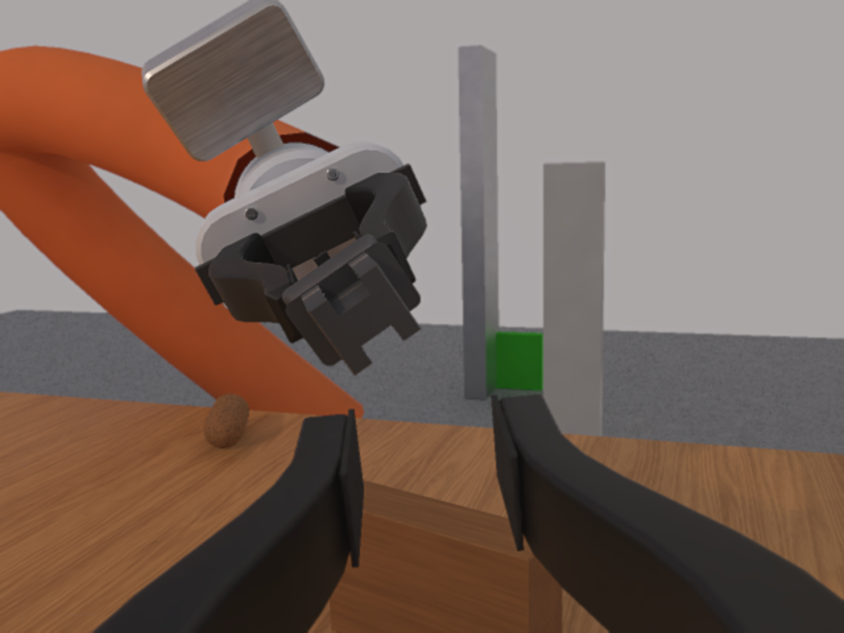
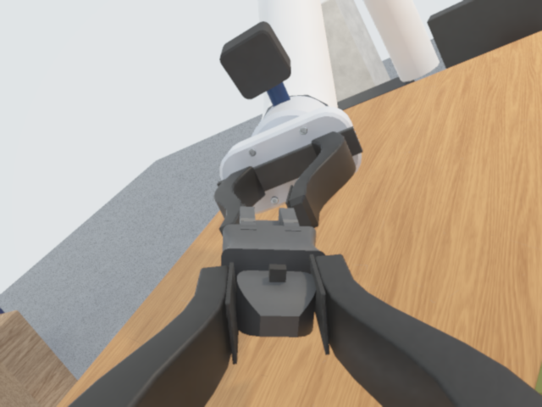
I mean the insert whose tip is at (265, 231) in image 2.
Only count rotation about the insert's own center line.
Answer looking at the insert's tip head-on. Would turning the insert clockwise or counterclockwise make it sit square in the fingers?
clockwise
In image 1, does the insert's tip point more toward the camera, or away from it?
toward
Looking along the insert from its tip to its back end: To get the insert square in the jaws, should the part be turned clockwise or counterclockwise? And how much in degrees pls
8° clockwise
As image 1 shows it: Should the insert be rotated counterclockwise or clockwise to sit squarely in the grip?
clockwise
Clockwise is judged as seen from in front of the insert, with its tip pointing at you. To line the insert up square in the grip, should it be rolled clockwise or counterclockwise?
clockwise
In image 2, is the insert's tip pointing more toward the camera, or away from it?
away
